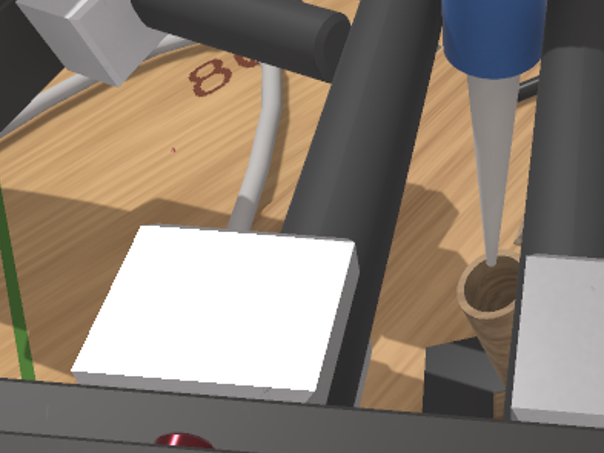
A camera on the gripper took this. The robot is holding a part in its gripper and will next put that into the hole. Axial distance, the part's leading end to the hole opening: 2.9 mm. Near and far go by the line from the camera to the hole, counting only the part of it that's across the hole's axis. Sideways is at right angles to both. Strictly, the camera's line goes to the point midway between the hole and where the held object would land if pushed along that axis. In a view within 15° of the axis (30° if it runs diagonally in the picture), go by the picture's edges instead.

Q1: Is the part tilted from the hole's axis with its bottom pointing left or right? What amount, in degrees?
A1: left, 17 degrees
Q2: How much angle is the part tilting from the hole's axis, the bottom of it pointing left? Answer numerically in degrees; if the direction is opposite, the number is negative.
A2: 17
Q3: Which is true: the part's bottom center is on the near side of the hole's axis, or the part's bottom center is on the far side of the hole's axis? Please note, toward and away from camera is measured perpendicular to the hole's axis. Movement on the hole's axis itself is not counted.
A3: far side
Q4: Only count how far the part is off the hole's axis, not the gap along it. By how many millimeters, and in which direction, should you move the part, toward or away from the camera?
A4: 1.8 mm toward the camera
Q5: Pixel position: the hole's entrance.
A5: (494, 283)
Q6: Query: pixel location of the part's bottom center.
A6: (491, 262)
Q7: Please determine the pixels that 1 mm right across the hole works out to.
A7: 5.9
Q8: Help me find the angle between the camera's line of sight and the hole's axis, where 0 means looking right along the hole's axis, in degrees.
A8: 39 degrees
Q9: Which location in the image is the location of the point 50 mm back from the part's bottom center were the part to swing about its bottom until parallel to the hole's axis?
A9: (388, 52)
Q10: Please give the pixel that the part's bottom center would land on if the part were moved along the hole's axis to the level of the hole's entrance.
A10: (496, 272)
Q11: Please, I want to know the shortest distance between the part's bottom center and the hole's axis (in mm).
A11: 2.1 mm
